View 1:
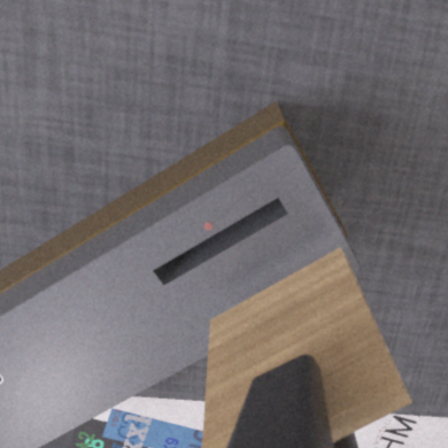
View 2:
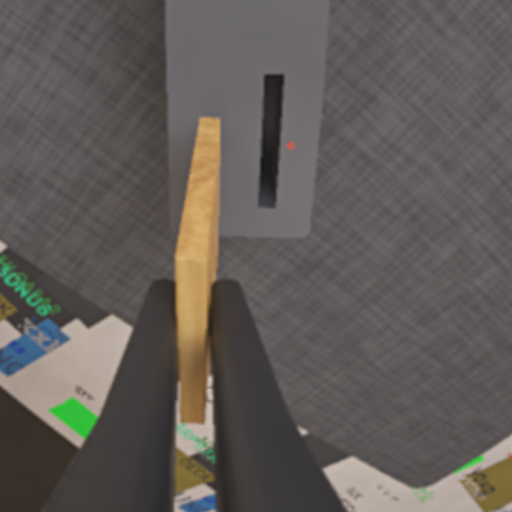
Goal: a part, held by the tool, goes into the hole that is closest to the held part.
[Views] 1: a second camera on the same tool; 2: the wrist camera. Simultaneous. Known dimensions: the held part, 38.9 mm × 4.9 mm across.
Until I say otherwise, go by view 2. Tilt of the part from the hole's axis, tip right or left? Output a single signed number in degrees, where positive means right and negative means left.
0

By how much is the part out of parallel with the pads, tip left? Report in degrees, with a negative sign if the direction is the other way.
-4

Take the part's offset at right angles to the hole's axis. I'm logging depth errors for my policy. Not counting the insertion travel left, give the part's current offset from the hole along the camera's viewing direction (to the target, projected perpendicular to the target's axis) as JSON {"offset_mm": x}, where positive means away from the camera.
{"offset_mm": 8}

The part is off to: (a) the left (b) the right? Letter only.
a

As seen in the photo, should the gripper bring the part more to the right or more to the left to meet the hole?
It should bring it more to the right.
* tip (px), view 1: x=278, y=291
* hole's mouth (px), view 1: x=219, y=242
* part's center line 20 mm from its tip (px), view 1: x=284, y=328
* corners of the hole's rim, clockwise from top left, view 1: x=152, y=270, x=278, y=197, x=288, y=213, x=163, y=285
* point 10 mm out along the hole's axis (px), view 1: x=218, y=256
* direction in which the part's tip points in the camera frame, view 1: [-0.10, -0.47, 0.88]
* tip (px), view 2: x=209, y=188
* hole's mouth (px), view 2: x=270, y=144
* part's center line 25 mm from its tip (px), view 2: x=204, y=240
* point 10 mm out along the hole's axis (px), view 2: x=272, y=159
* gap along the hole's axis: 11 mm
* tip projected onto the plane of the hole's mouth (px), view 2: x=211, y=169
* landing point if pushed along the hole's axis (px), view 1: x=276, y=273
